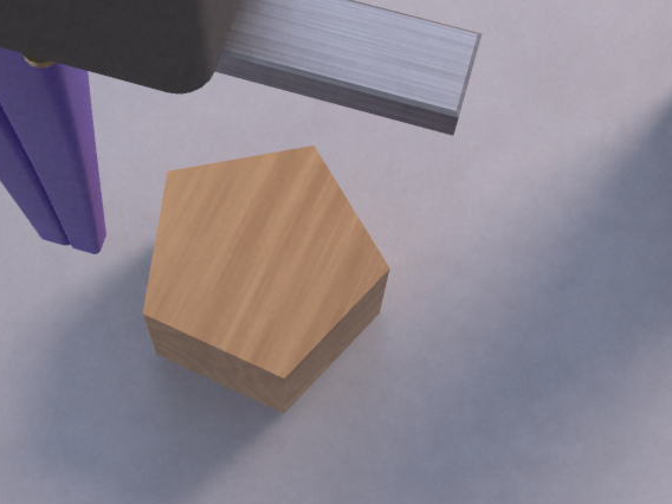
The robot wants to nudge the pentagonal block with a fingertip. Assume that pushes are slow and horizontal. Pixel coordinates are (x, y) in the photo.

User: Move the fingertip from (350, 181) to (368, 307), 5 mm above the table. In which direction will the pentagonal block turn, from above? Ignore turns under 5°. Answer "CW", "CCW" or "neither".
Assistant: CW
